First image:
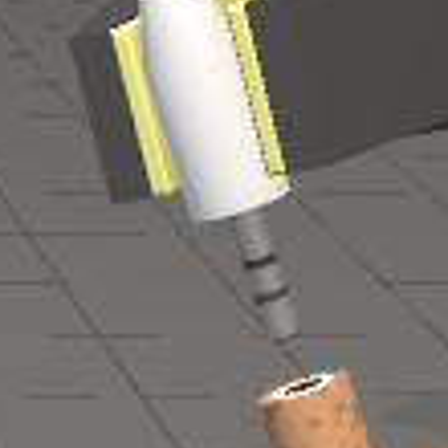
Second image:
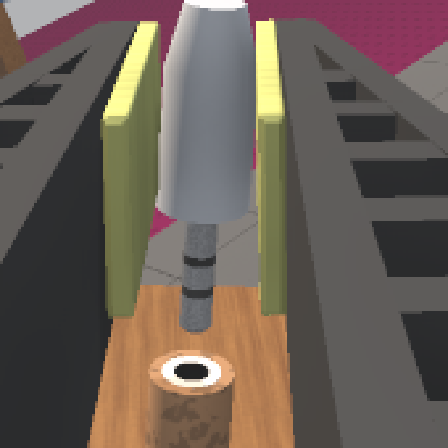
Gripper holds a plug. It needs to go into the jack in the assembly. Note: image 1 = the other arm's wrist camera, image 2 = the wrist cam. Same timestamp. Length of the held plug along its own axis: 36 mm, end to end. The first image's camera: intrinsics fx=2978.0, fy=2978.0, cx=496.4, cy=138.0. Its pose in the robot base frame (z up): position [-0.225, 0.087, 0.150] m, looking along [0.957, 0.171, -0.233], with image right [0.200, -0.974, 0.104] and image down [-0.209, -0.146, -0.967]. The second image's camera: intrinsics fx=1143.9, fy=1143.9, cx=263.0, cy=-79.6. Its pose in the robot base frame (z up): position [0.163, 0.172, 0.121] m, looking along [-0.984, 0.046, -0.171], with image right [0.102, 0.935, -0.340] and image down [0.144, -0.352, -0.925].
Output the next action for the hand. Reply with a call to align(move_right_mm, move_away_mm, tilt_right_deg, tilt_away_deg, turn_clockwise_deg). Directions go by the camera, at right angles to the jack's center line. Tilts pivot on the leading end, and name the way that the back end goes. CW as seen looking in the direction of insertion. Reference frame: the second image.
align(-0.1, 0.1, 0, 0, 0)

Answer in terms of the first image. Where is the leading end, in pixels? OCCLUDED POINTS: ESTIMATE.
(286, 338)

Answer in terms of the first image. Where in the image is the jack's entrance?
(302, 387)

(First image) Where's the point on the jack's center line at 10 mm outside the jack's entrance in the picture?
(271, 292)

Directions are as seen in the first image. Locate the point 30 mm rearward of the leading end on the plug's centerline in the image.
(190, 49)

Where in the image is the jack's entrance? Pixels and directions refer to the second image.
(191, 371)

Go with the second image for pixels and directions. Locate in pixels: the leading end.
(195, 327)

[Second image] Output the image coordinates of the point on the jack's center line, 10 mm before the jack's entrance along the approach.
(197, 285)

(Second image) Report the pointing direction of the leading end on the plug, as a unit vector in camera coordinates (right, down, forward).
[-0.07, 0.99, 0.14]

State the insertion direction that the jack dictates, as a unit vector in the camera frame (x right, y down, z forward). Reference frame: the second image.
[-0.07, 0.99, 0.14]

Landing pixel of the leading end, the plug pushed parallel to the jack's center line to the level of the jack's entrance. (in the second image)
(192, 372)

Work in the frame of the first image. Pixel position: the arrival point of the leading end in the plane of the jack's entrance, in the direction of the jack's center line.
(302, 387)

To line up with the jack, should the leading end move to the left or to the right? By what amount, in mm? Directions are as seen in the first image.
0 mm

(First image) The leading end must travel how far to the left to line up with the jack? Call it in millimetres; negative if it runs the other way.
0
